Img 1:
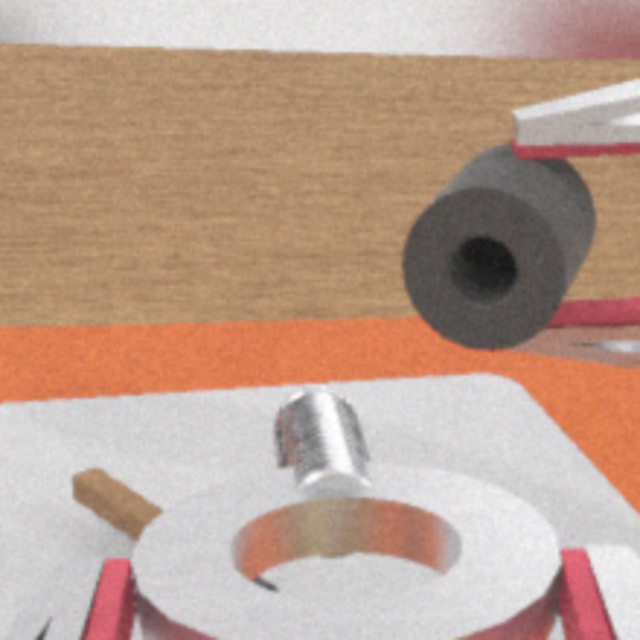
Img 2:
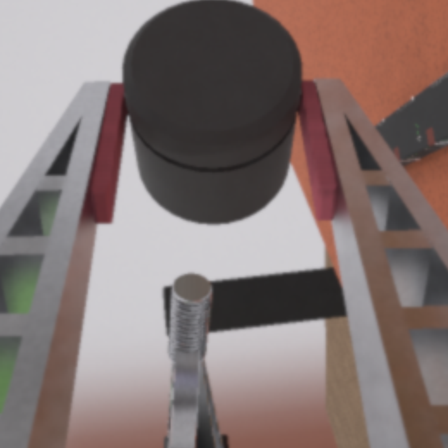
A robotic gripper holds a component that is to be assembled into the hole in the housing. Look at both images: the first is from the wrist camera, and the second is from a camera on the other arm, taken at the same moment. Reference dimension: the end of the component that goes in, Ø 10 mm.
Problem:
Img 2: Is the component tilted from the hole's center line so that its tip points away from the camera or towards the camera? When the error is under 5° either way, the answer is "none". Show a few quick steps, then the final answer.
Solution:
Tip at (192, 286)
50 mm back along its center line: (181, 418)
If it were straight, that would be at (197, 347)
The difference has a component of 73.4 px towards the camera
At about 3.62 px/mm, that's 73.4 / 3.62 = 20.3 mm
Its back end leans asin(20.3 / 50) = 24° that way, so its tip points away from the camera
So: away
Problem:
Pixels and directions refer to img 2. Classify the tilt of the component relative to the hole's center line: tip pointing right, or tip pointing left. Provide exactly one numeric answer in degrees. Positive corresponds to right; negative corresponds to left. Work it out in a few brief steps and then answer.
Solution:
Tip at (192, 286)
50 mm back along its center line: (181, 418)
If it were straight, that would be at (197, 347)
The difference has a component of 17.3 px left
At about 3.54 px/mm, that's 17.3 / 3.54 = 4.9 mm
Its back end leans asin(4.9 / 50) = 6° that way, so its tip points right
So: 6
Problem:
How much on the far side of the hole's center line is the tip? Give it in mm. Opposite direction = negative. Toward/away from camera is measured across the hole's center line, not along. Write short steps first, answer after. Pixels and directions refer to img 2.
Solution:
Img 2: tip at (192, 286), hole at (213, 154)
Img 1: tip at (315, 427), hole at (482, 272)
Let g be the gap along the axis, d the offset away from img 2's camera, and s the offset to the right in img 2
s ≈ -5.5 mm
In img 2 it looks 31.7 mm out along the axis: 0.49 g - 0.87 d - 0.04 s = 31.7
In img 1 it looks 24.6 mm out along the axis: 0.4 g + 0.46 d + 0.79 s = 24.6
Solving: g = 69.2 mm, d = 2.8 mm
So: 2.8
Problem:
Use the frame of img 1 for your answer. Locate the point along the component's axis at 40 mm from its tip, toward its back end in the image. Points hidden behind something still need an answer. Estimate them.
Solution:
(350, 594)
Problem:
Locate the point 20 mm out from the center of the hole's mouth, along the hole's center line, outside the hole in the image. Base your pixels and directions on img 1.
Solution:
(448, 319)
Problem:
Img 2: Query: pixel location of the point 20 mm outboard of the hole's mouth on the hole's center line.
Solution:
(214, 206)
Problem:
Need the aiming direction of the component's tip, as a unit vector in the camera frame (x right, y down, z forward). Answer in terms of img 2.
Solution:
[0.08, -0.84, -0.54]
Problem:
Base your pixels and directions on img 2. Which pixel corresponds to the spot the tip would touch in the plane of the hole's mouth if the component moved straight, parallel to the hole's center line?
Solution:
(180, 142)
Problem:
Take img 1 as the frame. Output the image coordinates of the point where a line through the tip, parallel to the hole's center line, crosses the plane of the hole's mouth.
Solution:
(468, 234)
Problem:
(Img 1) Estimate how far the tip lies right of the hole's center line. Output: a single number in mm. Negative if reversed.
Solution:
-2.5
